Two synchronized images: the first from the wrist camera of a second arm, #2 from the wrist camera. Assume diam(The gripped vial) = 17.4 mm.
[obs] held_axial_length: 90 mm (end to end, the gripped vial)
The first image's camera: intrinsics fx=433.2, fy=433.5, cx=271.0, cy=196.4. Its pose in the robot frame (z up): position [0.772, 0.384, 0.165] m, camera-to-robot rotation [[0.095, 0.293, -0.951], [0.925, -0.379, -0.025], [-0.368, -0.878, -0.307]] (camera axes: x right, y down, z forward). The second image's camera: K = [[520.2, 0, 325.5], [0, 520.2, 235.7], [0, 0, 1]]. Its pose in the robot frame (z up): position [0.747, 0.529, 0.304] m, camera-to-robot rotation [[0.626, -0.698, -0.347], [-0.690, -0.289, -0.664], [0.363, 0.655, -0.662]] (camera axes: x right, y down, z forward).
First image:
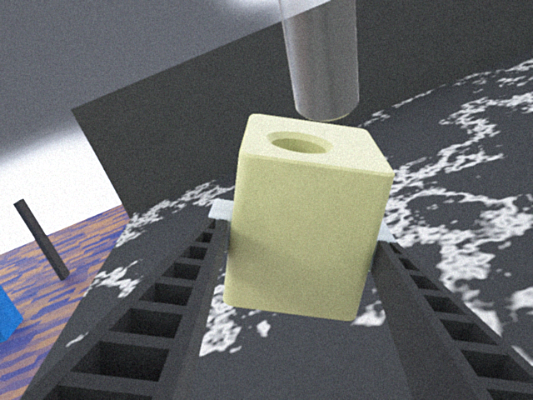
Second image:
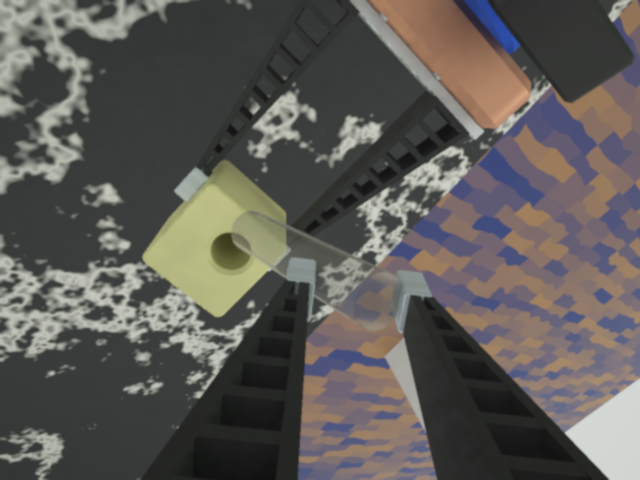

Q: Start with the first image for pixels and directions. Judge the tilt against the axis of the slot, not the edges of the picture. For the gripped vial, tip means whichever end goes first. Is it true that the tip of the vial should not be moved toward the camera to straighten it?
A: No
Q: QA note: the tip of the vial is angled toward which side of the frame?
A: Right
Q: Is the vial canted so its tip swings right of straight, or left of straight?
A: Right
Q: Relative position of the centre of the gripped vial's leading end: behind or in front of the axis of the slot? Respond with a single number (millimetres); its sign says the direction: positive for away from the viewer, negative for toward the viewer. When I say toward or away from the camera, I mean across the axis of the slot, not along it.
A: -19.0
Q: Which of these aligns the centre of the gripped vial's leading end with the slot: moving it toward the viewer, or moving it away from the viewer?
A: away
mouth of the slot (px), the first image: x=299, y=141
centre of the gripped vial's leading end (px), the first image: x=327, y=104
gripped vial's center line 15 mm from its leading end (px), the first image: x=322, y=54
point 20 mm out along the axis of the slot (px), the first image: x=310, y=81
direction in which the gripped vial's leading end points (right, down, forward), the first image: [0.17, 0.69, 0.70]
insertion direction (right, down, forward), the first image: [-0.14, 0.90, 0.41]
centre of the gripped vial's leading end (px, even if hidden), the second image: x=249, y=230
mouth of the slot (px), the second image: x=230, y=252
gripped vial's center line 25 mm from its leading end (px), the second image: x=275, y=244
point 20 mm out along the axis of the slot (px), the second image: x=225, y=269
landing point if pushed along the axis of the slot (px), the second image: x=252, y=217
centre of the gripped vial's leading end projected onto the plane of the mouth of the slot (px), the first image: x=315, y=163
